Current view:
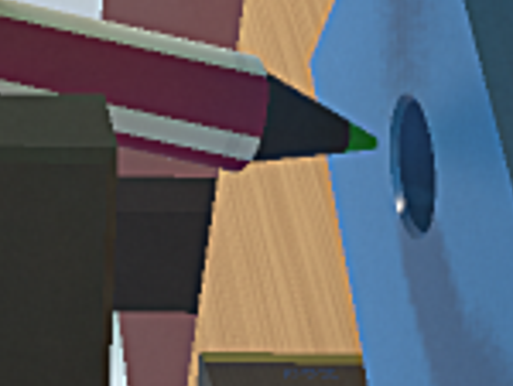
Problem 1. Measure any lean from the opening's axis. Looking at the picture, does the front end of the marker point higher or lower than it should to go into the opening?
lower
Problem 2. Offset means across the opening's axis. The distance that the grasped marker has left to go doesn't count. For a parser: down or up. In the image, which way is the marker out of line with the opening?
up
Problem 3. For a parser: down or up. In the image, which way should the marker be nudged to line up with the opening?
down
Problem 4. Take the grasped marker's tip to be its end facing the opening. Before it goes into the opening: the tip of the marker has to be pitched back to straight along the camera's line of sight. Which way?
Toward the lens
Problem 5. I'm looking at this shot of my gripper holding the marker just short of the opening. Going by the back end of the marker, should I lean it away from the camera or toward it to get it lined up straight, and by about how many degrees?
Away from the camera, 10.4°
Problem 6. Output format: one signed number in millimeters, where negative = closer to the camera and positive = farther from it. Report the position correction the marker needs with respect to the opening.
-7.1
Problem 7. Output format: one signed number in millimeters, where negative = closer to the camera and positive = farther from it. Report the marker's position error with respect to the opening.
7.1
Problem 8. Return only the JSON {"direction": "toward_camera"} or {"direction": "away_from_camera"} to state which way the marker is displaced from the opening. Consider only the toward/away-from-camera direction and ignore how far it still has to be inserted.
{"direction": "away_from_camera"}
